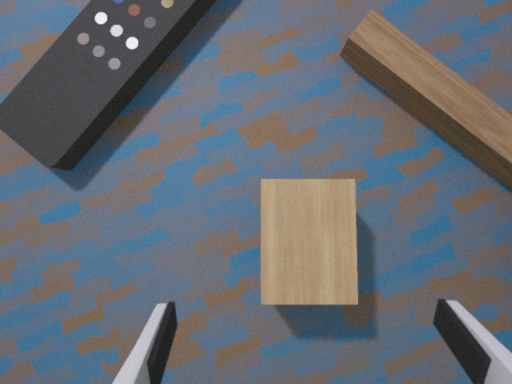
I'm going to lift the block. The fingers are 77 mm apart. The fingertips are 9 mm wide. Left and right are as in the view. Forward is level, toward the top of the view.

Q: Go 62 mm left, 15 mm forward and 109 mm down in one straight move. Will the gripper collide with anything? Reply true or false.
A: true
